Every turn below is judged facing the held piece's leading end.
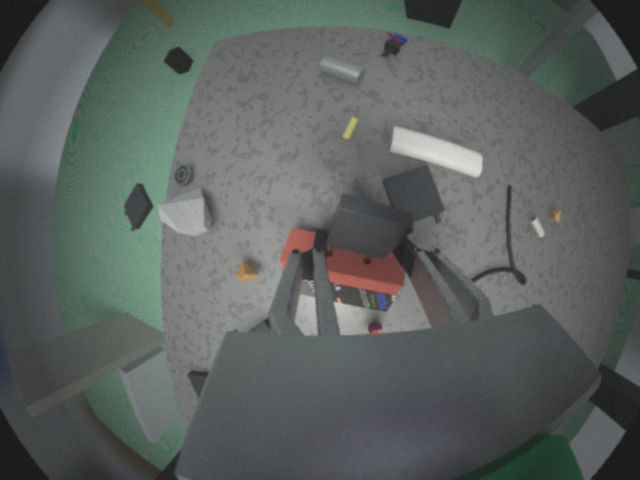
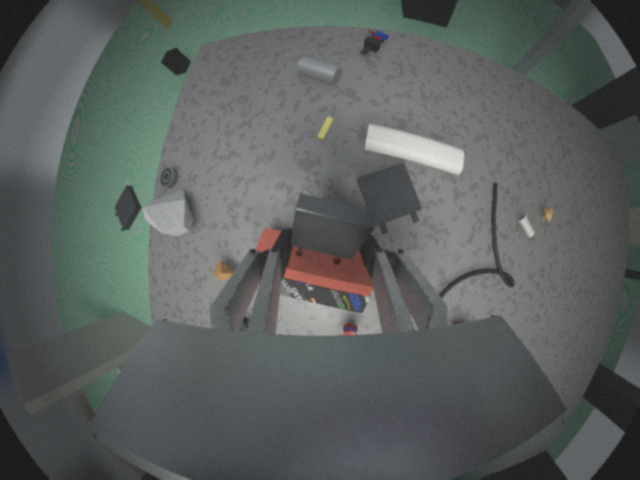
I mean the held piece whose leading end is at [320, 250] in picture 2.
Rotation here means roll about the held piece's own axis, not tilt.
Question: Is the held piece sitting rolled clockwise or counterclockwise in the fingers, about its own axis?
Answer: counterclockwise

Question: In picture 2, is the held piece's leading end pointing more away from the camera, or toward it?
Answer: away
